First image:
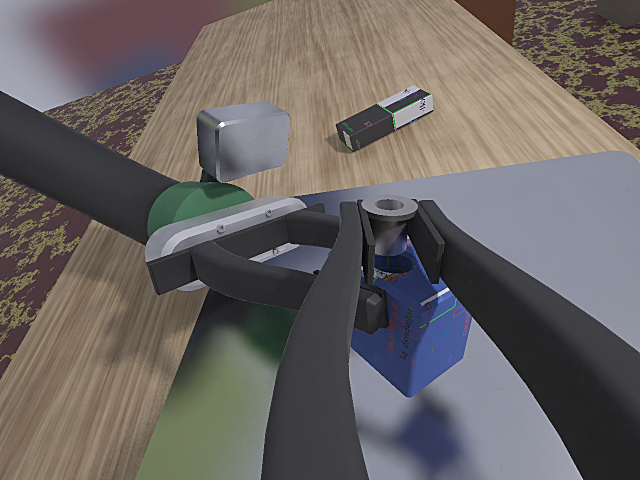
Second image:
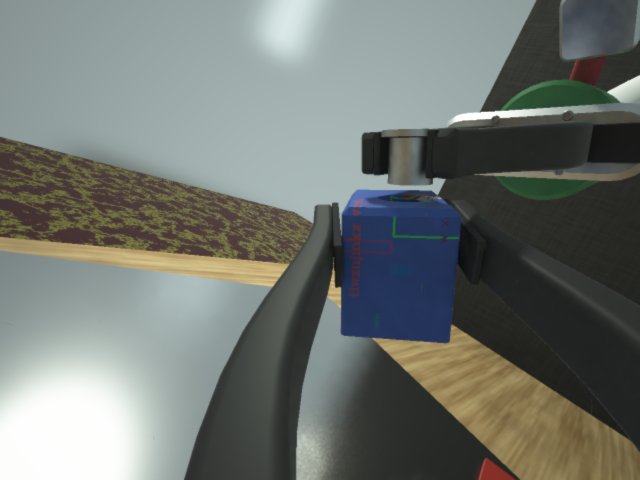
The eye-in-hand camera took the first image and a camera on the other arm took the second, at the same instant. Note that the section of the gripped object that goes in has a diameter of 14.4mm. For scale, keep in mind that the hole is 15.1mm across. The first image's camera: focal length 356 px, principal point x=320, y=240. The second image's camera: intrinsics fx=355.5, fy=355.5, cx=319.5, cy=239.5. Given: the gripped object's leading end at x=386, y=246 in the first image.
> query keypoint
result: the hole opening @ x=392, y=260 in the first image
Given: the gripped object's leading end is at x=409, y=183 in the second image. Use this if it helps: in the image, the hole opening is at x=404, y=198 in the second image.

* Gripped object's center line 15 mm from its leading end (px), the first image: x=388, y=209
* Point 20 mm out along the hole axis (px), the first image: x=397, y=211
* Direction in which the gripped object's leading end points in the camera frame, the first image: [0.03, 0.88, 0.47]
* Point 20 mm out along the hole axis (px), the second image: x=407, y=136
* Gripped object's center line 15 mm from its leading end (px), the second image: x=412, y=135
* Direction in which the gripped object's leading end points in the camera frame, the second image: [0.01, 0.97, 0.26]
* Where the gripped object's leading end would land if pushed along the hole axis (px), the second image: x=408, y=199
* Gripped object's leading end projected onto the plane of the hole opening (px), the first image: x=385, y=258
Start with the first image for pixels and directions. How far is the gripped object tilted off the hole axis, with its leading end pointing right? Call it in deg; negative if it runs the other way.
0
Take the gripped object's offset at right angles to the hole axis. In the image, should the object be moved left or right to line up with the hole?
Right
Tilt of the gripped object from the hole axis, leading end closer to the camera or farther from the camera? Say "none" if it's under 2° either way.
none
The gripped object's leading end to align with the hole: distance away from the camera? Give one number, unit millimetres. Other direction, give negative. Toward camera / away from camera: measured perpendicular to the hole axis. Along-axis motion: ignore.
-0.9
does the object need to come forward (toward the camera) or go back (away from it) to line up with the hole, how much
forward, 0.9 mm
